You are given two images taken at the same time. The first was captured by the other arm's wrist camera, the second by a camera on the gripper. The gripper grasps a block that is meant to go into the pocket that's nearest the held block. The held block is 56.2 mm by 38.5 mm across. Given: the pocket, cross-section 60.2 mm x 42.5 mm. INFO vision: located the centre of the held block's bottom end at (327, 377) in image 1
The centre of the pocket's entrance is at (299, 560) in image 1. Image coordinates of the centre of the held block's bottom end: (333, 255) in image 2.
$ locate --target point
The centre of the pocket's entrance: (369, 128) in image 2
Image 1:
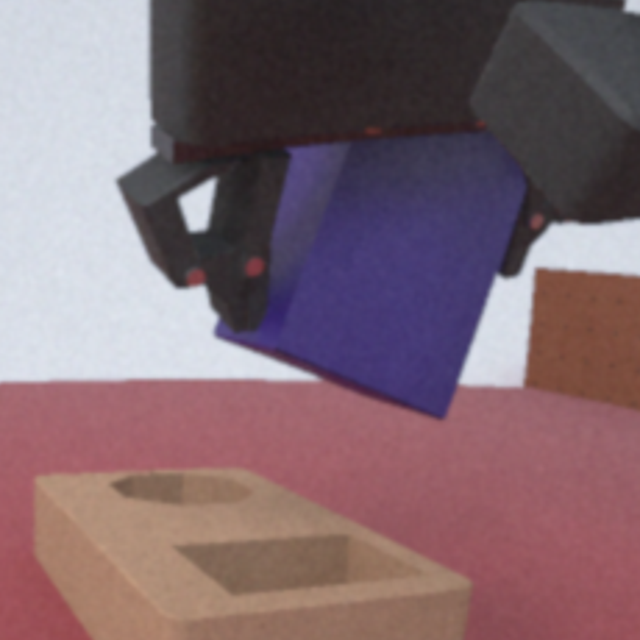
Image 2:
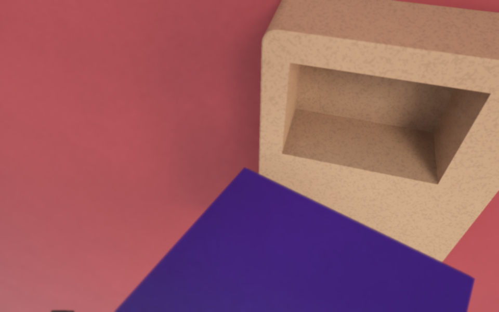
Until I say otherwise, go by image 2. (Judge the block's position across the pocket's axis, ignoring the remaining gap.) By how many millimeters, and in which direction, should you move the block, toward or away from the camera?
2.4 mm toward the camera
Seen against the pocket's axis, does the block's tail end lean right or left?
left
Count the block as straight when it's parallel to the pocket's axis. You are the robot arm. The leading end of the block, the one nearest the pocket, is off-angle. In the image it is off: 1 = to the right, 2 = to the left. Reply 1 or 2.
1
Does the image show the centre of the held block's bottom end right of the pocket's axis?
no
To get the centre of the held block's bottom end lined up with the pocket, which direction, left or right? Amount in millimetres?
right, 6.4 mm
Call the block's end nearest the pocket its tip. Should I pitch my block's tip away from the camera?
No.
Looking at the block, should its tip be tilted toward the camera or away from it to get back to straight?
toward
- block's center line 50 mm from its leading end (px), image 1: (387, 210)
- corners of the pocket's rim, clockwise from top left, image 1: (171, 545), (349, 533), (430, 575), (232, 595)
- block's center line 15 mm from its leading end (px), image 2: (308, 301)
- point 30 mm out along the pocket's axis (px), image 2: (363, 194)
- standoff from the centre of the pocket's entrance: 50.7 mm
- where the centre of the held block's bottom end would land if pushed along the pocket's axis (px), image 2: (350, 131)
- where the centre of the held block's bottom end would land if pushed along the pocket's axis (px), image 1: (312, 555)
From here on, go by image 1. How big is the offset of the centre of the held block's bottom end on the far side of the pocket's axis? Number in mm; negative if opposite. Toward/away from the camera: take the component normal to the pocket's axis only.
5.8
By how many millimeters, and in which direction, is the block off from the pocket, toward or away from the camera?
5.8 mm away from the camera
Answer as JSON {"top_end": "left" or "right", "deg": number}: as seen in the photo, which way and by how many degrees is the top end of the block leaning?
{"top_end": "right", "deg": 16}
